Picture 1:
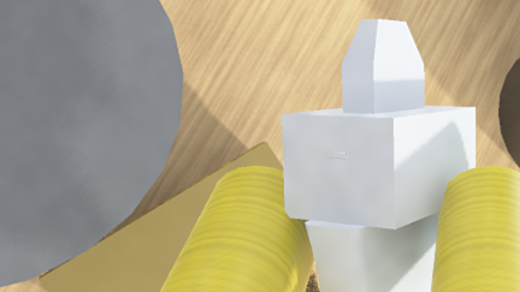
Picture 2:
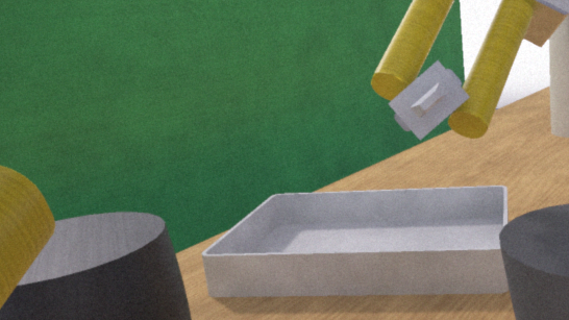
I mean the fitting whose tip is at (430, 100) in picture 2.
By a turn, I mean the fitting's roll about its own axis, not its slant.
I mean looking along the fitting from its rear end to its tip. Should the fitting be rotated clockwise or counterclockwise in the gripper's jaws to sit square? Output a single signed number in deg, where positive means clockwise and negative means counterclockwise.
23
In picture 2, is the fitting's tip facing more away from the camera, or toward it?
toward
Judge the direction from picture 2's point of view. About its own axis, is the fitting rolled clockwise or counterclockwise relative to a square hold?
clockwise
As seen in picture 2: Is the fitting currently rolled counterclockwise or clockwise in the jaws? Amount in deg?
clockwise, 23 degrees
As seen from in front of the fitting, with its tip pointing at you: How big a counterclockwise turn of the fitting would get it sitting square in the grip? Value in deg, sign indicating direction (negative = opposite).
23
